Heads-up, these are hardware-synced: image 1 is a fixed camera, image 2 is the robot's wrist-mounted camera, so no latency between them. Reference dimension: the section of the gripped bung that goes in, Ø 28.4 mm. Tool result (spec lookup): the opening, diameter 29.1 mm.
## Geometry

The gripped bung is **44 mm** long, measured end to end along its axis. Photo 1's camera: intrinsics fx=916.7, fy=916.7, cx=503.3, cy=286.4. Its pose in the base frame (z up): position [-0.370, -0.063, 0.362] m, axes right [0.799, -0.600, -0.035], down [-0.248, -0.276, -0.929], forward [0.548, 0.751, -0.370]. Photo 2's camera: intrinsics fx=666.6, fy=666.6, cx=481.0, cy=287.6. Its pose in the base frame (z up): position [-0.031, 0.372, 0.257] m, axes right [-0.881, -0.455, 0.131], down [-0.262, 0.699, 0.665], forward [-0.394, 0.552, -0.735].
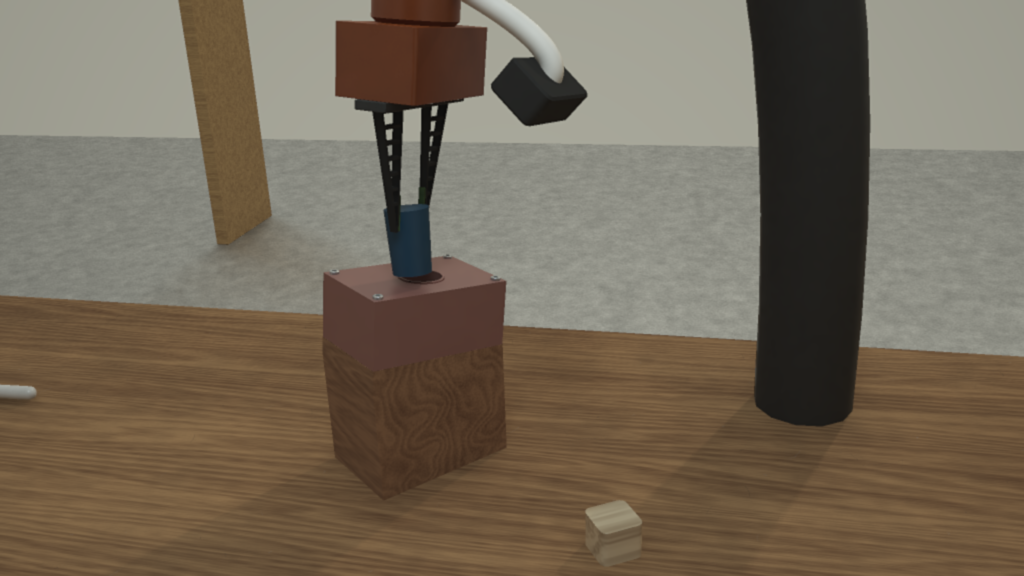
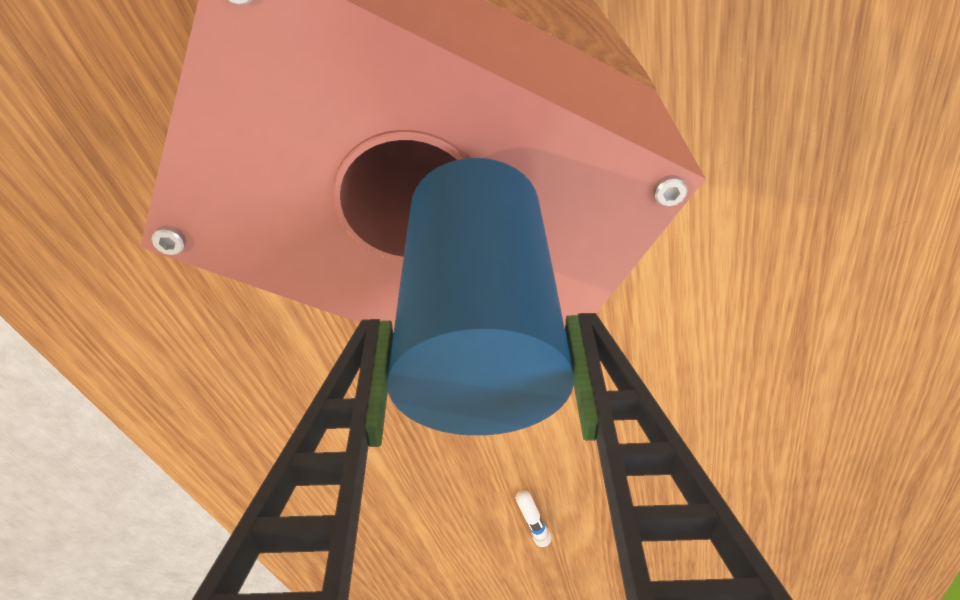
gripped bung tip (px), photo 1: (412, 272)
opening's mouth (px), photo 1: (421, 275)
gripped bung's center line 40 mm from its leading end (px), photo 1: (406, 213)
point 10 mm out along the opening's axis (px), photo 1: (421, 261)
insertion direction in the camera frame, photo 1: [-0.06, 0.95, 0.30]
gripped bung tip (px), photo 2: (475, 210)
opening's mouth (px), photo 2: (408, 202)
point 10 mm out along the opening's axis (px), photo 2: (405, 228)
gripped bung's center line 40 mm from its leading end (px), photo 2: (480, 369)
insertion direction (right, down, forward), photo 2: [-0.02, -0.63, 0.78]
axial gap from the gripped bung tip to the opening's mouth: 5.8 mm
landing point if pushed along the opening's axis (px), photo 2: (474, 195)
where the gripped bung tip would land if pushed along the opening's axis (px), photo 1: (412, 280)
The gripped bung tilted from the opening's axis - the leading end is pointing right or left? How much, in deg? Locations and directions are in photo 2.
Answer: left, 1°
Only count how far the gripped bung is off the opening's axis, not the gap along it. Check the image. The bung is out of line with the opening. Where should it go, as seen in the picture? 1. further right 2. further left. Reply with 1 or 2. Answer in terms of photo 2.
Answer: 2
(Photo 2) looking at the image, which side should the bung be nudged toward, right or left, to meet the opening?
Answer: left
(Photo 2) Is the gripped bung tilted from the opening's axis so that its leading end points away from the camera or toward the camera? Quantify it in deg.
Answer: toward, 8°
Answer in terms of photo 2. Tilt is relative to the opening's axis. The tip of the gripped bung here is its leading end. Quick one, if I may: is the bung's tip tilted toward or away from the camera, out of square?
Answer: Toward
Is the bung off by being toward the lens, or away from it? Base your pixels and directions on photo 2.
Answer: Toward the lens, 2.6 mm.
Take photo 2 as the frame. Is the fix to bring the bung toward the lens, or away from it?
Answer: Away from the lens, 2.6 mm.
